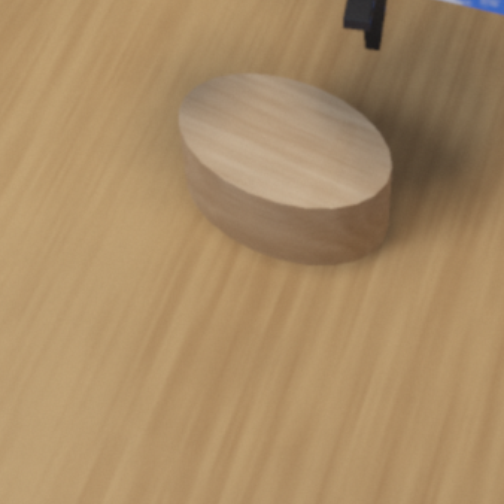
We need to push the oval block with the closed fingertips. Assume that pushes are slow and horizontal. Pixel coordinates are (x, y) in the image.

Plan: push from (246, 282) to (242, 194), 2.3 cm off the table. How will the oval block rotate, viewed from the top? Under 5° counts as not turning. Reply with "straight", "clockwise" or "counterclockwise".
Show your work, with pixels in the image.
In the image, it goes mostly up.
The center of mass is at (284, 169).
The push's line passes left of the center of mass.
Pushing up, left of the center of mass, turns it clockwise.
Answer: clockwise
